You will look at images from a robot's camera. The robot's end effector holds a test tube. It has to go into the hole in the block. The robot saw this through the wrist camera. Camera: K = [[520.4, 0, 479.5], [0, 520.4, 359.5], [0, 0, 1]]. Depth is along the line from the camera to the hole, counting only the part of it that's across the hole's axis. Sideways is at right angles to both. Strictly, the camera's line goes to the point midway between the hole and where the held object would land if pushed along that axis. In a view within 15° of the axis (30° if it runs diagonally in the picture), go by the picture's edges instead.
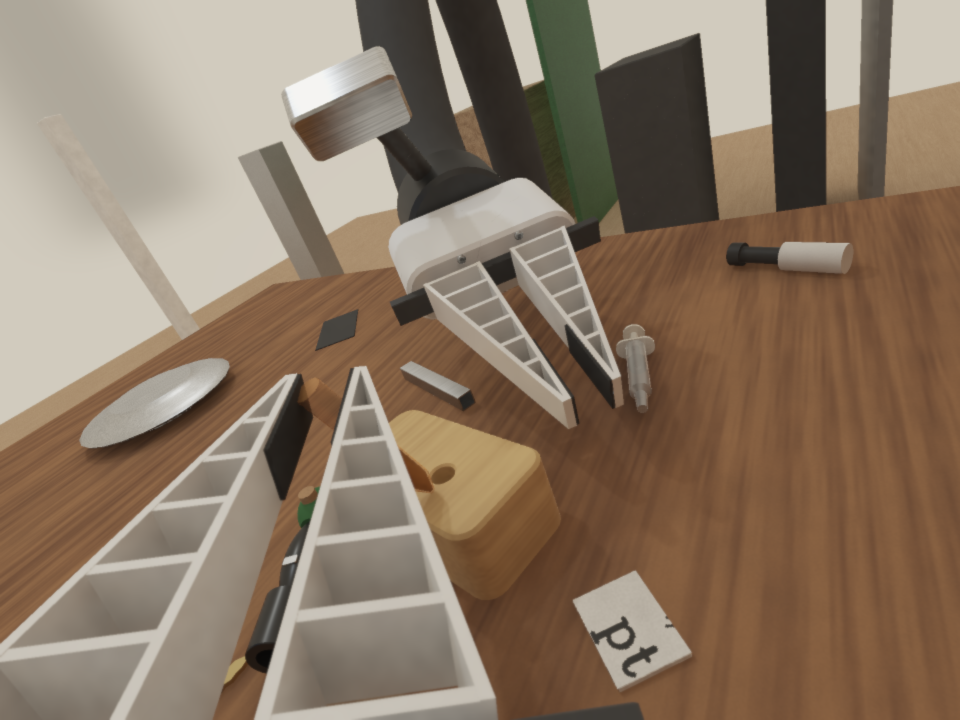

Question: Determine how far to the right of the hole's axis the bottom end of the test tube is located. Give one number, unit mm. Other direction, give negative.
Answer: -6.3

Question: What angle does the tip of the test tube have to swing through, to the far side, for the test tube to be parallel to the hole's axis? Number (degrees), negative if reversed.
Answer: -6

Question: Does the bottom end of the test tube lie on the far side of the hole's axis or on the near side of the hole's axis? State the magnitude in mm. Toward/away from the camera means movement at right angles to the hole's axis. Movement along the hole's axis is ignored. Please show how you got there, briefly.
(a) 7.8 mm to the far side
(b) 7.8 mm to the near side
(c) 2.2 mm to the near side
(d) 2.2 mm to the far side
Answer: Tip at [432, 490], hole at [442, 473]
Gap along the axis ≈ 0.9 mm
Pushed straight in, it lands at [433, 492]
Its miss has a component of 12.4 px to the near side
Scale that way ≈ 1.59 px/mm
Offset = 12.4 / 1.59 = 7.8 mm
Final answer: b

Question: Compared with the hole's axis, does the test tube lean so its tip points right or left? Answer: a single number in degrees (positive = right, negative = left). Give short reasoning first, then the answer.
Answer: Tip at [432, 490]
50 mm back along its center line: [341, 417]
If it were straight, that would be at [380, 383]
The difference has a component of 48.4 px left
At about 3.09 px/mm, that's 48.4 / 3.09 = 15.7 mm
Its upper end leans asin(15.7 / 50) = 18° that way, so its tip points right
Final answer: 18
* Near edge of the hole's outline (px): [445, 480]
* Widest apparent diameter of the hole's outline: 26 px
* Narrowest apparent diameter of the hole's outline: 16 px
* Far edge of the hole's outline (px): [438, 466]
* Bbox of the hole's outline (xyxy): [430, 464, 454, 482]
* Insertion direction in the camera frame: [0.31, 0.83, 0.46]
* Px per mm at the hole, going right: 2.5
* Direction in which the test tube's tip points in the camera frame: [0.54, 0.62, 0.58]
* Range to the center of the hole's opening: 21.2 cm
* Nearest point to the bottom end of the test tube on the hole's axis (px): [441, 471]
